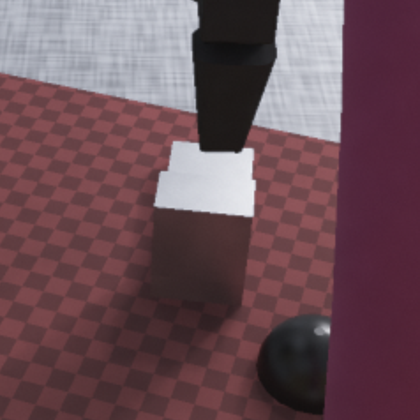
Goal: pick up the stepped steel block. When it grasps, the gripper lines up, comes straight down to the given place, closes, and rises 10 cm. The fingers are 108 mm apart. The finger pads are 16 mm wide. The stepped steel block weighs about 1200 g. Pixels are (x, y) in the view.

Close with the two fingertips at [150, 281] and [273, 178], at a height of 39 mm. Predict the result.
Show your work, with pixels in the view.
Way in: clear.
The fingers overlap it by 24 mm from their tips.
Width at the pads: 43 mm
Once gripped, the pads press on it about 25° from head-on.
Weight: about 1200 g
Center of mass: [204, 222], 26 mm horizontally from the middle of where it's gripped
That's more twist than the pads can resist.
Answer: It swings in the fingers, since they grip too far from its center of mass.
